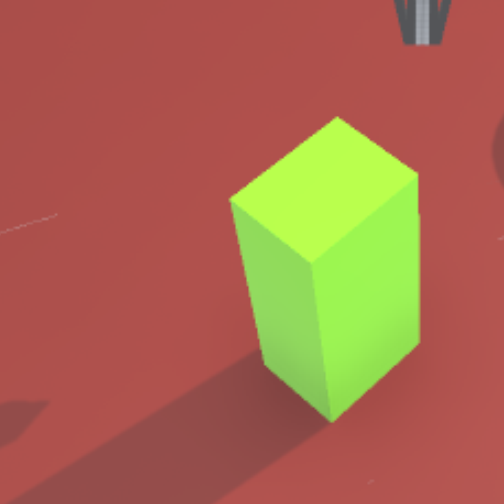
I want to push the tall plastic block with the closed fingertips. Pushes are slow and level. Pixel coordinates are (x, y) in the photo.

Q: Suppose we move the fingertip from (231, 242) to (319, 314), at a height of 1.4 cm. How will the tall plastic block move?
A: It slides along with almost no turn.
